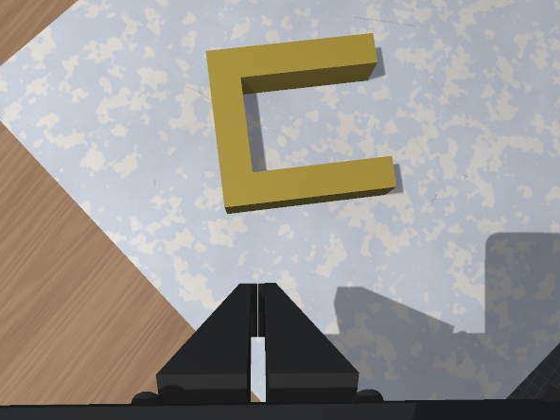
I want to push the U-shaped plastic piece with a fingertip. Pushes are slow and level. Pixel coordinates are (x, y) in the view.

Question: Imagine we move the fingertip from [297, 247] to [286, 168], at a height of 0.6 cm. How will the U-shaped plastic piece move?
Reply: It slides along with almost no turn.

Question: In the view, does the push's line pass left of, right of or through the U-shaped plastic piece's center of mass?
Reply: Through it

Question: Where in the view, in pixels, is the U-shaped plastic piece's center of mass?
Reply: [283, 127]
